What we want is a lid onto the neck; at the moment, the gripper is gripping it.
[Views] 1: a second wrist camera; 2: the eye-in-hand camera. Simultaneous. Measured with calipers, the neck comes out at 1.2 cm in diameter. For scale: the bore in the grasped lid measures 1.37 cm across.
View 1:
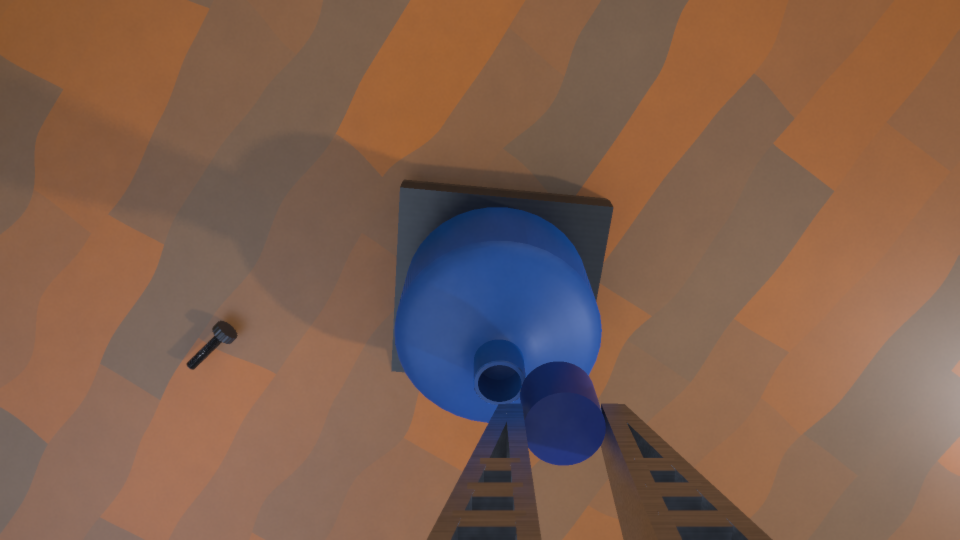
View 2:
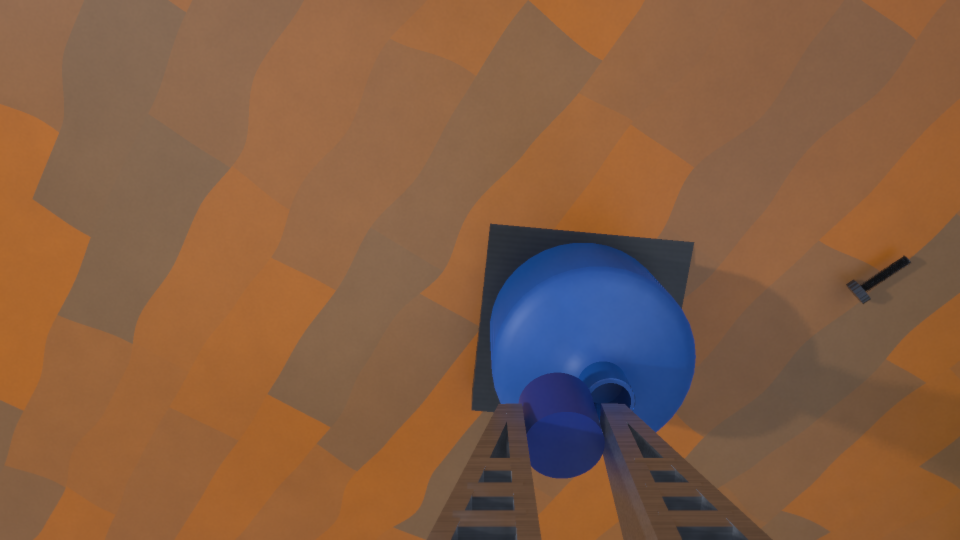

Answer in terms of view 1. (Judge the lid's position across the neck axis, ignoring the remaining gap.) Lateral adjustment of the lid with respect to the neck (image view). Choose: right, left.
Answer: Left
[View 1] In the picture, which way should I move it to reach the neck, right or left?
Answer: left
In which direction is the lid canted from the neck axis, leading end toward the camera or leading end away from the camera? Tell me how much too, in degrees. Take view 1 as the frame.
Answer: away, 7.0 degrees
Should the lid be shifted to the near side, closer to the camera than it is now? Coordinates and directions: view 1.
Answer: Yes
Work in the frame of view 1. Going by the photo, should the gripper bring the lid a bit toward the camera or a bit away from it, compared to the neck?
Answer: A bit toward the camera, 2.7 mm.
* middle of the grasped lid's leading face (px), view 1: [557, 394]
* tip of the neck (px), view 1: [499, 383]
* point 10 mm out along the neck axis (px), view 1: [500, 409]
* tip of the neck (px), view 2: [609, 402]
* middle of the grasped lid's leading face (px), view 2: [555, 403]
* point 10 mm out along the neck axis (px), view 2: [618, 424]
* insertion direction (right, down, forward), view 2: [-0.01, -0.27, 0.96]
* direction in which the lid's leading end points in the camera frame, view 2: [-0.01, -0.39, 0.92]
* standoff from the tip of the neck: 2.7 mm
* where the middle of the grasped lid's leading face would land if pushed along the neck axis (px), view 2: [553, 398]
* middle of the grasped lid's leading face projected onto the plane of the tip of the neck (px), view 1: [555, 388]
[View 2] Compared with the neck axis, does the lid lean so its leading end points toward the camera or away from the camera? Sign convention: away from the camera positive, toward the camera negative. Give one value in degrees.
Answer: -6.8
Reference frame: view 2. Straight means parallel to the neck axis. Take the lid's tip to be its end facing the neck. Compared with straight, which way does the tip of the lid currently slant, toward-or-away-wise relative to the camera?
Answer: Toward the camera
